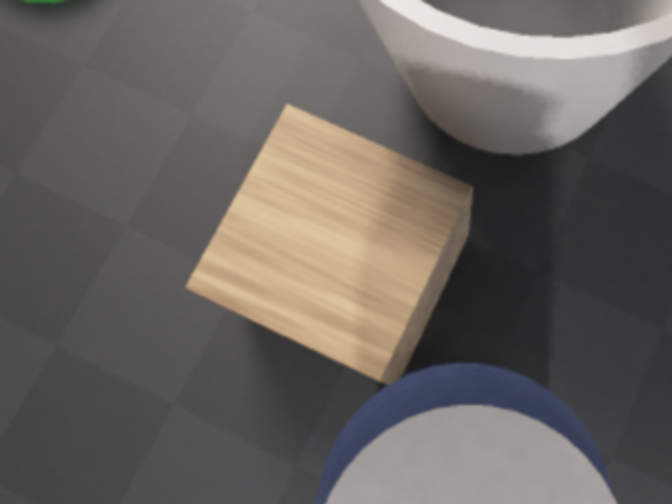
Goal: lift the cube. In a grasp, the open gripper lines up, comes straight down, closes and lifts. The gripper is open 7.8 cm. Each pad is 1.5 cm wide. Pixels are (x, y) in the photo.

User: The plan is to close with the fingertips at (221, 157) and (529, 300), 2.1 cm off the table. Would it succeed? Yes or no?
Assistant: Yes
